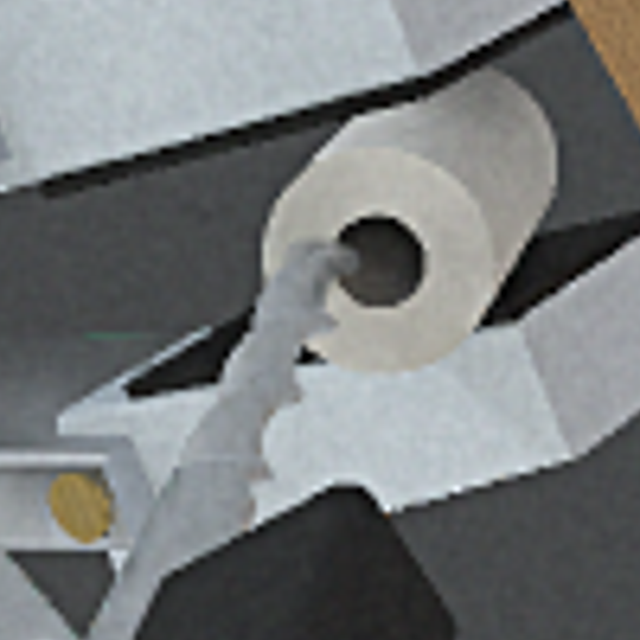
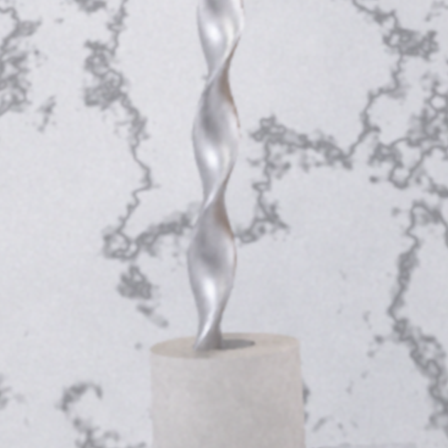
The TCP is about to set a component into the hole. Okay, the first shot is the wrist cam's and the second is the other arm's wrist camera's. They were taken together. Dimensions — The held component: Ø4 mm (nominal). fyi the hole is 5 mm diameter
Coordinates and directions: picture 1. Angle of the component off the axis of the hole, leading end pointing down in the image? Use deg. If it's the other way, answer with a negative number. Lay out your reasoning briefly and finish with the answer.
Leading end at [324, 256]
30 mm back along its center line: [224, 469]
If it were straight, that would be at [180, 426]
The difference has a component of 42.6 px down in the image
At about 22.41 px/mm, that's 42.6 / 22.41 = 1.9 mm
Its rear end leans asin(1.9 / 30) = 4° that way, so its leading end points up in the image
So: -4

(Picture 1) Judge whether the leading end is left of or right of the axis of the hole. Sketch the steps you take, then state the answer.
Leading end at [324, 256], hole at [378, 262]
Gap along the axis ≈ 0.2 mm
Pushed straight in, it lands at [325, 255]
Its miss has a component of 53.2 px left
Scale that way ≈ 19.09 px/mm
Offset = 53.2 / 19.09 = 2.8 mm
So: Left

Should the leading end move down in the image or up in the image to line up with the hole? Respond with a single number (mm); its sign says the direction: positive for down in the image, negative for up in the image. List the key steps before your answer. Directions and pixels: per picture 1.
Leading end at [324, 256], hole at [378, 262]
Gap along the axis ≈ 0.2 mm
Pushed straight in, it lands at [325, 255]
Its miss has a component of 5.8 px up in the image
Scale that way ≈ 18.73 px/mm
Offset = 5.8 / 18.73 = 0.3 mm
So: +0.3
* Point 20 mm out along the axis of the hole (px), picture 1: [296, 368]
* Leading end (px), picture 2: [208, 347]
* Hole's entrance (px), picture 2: [224, 344]
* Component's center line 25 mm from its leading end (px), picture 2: [219, 32]
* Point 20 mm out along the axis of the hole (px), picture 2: [213, 96]
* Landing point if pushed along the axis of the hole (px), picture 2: [208, 350]
